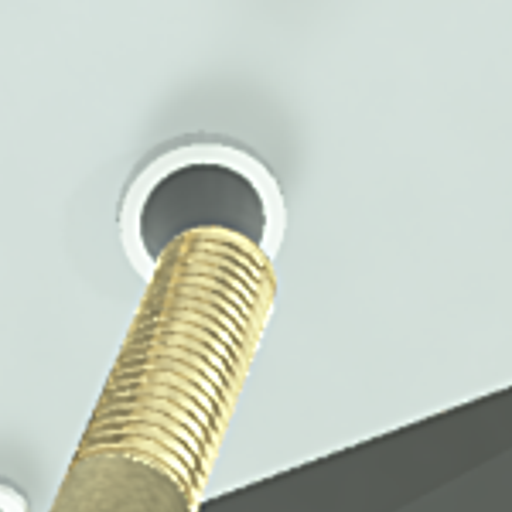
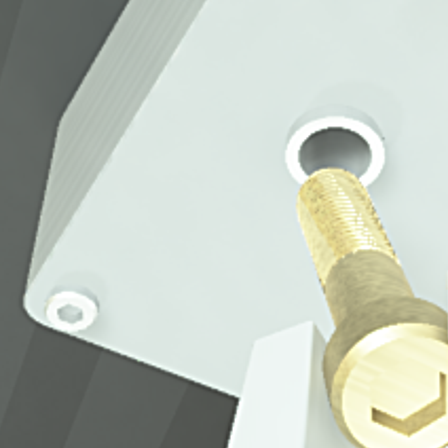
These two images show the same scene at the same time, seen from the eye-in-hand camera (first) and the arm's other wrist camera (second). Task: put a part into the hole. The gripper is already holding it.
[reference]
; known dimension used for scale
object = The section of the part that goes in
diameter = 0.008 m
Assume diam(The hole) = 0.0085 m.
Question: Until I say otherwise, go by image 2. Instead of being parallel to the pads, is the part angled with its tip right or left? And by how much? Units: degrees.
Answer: 15 degrees left

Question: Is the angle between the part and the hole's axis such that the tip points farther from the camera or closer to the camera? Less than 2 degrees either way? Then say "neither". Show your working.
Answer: If it were straight, the part would be seen about 40° from end-on
It's seen about 21° from end-on
Its tail end leans 40 - 21 = 19° closer to the camera, so its tip points farther from the camera
Answer: farther

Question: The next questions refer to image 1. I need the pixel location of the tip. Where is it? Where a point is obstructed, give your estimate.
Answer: [218, 276]

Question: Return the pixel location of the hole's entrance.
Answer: [202, 223]

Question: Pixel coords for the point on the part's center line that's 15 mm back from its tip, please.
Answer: [162, 413]

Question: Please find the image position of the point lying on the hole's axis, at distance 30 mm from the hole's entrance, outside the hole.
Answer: [248, 418]

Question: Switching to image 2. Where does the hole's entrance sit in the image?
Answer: [335, 156]

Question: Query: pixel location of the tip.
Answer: [331, 200]

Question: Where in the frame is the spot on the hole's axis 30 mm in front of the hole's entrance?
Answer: [340, 345]

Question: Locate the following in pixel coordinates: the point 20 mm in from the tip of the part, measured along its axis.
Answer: [358, 270]

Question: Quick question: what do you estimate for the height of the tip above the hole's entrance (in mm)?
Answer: 8.0

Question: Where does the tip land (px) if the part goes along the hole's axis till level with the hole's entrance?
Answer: [330, 155]

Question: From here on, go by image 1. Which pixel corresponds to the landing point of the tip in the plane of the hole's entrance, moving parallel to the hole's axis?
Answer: [207, 230]
